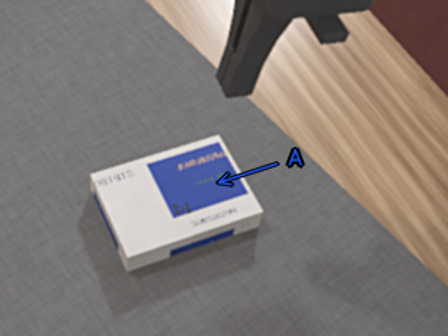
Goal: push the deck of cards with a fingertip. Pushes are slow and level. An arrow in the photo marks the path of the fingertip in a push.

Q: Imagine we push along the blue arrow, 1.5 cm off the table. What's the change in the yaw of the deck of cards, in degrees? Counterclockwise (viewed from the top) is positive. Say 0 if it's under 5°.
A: 0

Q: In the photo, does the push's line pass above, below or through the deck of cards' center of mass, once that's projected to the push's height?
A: Through it

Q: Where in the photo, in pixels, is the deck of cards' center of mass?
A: (174, 200)

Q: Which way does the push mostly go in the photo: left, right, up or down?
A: left
